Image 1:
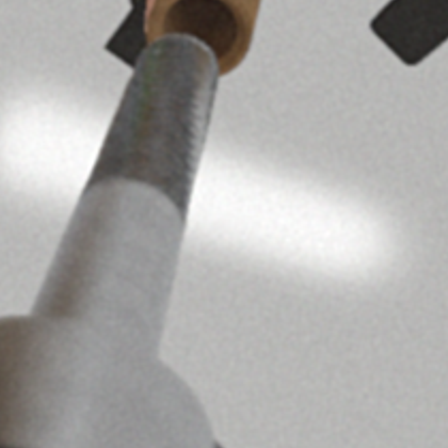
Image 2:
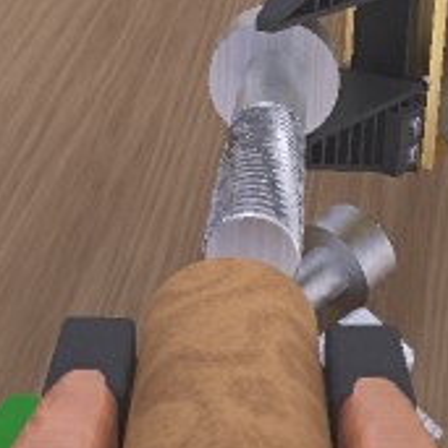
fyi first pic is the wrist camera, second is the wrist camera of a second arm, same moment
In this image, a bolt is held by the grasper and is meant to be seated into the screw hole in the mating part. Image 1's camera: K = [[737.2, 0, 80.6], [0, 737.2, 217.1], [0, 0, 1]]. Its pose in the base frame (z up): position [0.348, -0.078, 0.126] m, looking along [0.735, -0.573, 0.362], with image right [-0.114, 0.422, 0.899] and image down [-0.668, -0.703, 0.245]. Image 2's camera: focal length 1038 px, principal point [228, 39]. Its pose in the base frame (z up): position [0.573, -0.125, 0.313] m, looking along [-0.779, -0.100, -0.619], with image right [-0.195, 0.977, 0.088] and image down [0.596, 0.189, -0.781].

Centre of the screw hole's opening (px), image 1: [198, 33]
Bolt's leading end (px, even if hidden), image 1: [177, 72]
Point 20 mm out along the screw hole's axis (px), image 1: [182, 78]
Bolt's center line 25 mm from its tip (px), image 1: [156, 138]
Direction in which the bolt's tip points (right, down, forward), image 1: [0.24, -0.59, 0.77]
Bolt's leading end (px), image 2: [251, 258]
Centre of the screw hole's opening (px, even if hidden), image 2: [230, 333]
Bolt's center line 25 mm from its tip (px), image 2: [259, 189]
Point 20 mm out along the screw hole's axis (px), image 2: [232, 258]
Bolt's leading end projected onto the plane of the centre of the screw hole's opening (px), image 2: [252, 349]
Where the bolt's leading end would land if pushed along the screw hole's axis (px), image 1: [197, 16]
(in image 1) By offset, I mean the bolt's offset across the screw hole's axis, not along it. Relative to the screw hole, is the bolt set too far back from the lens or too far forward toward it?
Too far forward toward the lens, 3.5 mm.
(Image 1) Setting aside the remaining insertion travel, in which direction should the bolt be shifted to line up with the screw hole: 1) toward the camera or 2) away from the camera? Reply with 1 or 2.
2
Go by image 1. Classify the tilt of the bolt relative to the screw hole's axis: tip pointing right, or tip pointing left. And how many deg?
Left, 1°
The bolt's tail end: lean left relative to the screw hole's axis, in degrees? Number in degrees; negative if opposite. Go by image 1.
-1
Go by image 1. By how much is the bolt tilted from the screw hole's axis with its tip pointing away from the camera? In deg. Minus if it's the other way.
+4
